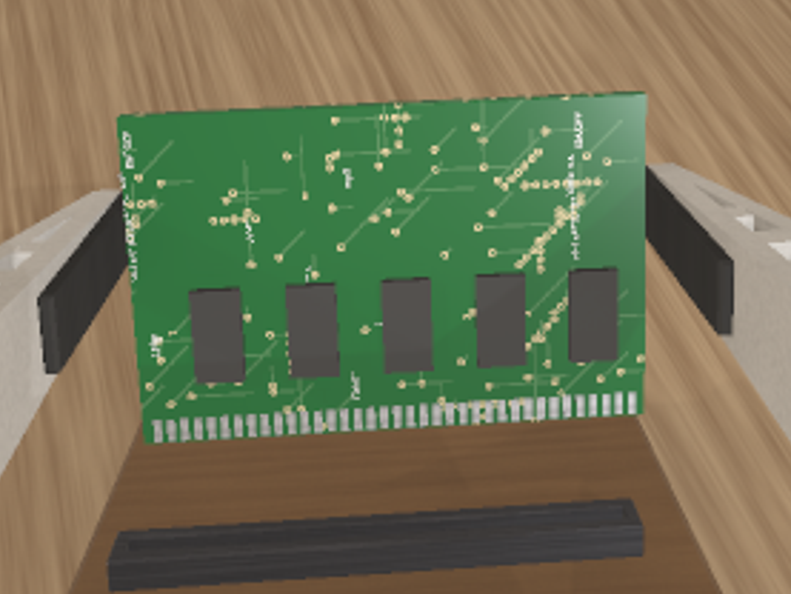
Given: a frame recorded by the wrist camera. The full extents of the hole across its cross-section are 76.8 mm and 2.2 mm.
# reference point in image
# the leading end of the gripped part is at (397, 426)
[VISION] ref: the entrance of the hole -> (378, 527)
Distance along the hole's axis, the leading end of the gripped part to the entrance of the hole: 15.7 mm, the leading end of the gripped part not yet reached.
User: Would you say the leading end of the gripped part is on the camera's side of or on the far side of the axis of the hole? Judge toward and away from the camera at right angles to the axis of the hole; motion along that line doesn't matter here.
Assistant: Far side

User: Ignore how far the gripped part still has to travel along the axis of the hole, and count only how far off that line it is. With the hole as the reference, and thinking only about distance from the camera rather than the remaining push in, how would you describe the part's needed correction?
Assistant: Closer to the camera

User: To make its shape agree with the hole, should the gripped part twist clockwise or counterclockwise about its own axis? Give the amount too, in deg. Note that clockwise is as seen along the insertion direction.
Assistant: 0.0°

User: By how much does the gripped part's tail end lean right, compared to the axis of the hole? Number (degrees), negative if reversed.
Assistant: 0.0

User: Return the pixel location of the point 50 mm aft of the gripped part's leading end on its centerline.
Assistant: (384, 110)

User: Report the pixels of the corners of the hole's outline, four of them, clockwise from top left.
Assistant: (135, 538), (615, 507), (619, 517), (131, 549)

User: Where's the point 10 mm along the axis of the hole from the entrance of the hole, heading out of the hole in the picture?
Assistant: (375, 468)
